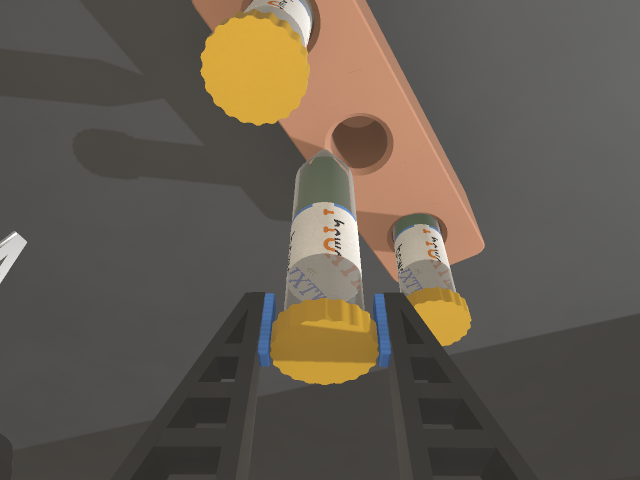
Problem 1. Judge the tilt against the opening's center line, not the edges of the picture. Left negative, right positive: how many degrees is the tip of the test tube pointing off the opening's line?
-2°

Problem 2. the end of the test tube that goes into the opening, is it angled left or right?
left

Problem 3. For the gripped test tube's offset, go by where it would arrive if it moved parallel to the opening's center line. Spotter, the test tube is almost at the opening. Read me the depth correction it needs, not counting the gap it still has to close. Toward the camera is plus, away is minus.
+3.3 mm

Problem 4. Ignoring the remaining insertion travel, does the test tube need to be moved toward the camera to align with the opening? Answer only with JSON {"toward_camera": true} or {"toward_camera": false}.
{"toward_camera": true}

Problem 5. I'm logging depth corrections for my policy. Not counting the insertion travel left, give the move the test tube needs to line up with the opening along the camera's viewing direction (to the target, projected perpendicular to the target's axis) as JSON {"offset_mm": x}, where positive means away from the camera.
{"offset_mm": -3.3}

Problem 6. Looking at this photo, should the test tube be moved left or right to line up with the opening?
It should be moved right.

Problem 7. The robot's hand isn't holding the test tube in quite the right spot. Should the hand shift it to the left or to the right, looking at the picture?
It should shift it to the right.

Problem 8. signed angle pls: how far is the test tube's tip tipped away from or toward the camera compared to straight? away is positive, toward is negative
-2°
